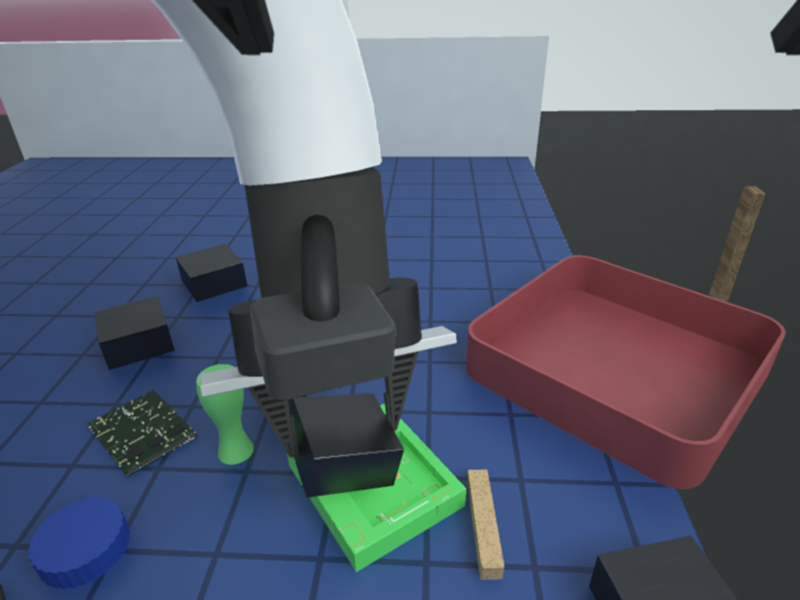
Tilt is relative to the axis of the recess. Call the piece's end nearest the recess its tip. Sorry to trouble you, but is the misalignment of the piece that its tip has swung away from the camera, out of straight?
No
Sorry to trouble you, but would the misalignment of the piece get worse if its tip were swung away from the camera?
No
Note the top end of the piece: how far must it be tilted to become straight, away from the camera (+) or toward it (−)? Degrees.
-5°
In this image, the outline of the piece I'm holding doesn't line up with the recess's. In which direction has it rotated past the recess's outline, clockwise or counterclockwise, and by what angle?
Clockwise, 12°.
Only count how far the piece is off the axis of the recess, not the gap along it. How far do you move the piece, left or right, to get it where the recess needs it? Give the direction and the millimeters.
27.0 mm right
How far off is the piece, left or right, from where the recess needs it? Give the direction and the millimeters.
27.0 mm left
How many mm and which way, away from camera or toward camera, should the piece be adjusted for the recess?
3.8 mm toward the camera.
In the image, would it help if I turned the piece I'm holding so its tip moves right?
Yes
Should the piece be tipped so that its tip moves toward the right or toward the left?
Its tip should move toward the right.
